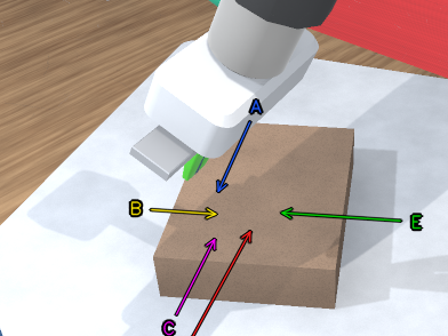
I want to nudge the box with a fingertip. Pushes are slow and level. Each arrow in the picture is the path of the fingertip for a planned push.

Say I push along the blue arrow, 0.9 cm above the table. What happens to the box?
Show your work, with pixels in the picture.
The push goes from (249, 121) to (218, 191).
In the picture, it goes mostly down.
The center of mass is at (265, 205). Projected to the push's height, it's at (266, 214).
The push's line passes left of the center of mass.
Pushing down, left of the center of mass, turns it counterclockwise.
Answer: It slides, and turns counterclockwise by about 20° (seen from above).
